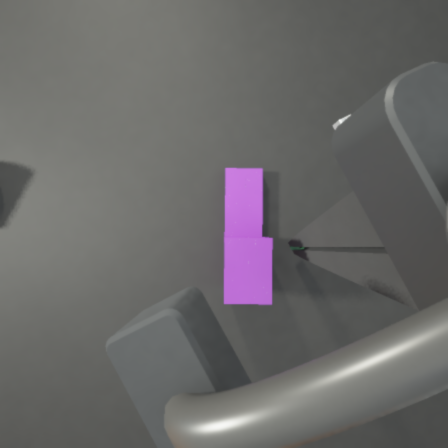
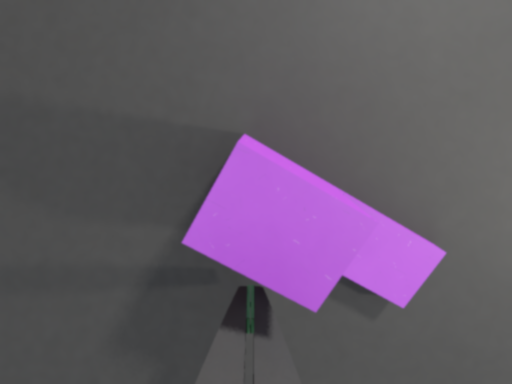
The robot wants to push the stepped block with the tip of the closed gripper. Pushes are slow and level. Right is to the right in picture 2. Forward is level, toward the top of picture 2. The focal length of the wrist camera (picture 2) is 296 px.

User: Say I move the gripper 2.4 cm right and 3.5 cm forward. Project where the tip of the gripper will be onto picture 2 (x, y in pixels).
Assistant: (299, 228)

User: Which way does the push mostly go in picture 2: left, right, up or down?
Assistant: up

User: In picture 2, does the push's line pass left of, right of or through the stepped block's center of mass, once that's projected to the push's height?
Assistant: Right of it

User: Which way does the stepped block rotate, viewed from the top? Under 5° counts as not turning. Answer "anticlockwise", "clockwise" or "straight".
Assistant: anticlockwise

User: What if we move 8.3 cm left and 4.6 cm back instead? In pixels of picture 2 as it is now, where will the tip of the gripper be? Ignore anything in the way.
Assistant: (100, 366)

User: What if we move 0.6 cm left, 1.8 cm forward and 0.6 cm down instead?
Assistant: (239, 254)
